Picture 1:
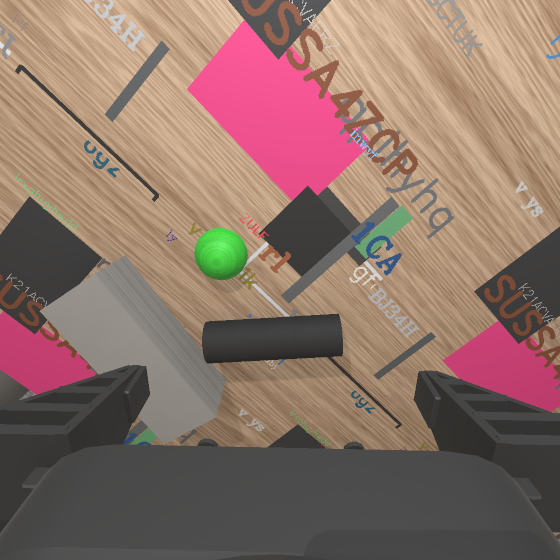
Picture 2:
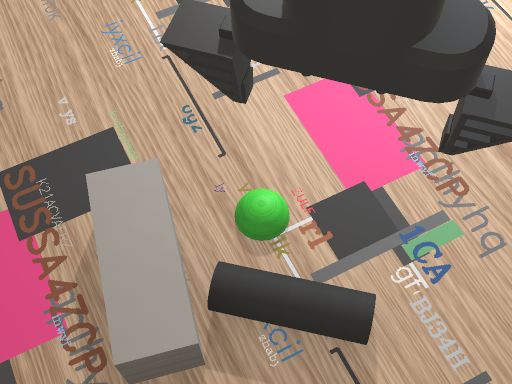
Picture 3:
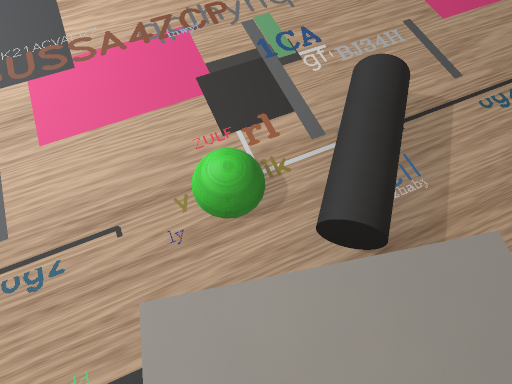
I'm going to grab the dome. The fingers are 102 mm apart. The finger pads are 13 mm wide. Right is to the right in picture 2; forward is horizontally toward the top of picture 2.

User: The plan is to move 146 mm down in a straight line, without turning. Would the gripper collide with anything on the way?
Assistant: Yes
